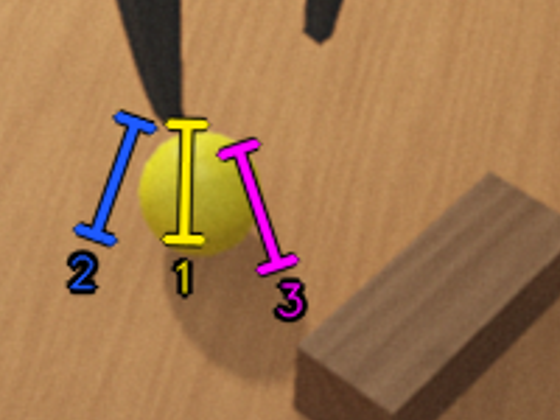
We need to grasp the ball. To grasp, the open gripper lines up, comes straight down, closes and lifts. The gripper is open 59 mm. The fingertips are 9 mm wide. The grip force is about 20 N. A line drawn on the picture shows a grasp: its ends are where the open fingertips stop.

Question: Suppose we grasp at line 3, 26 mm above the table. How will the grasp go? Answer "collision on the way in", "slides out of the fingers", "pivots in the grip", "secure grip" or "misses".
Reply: collision on the way in
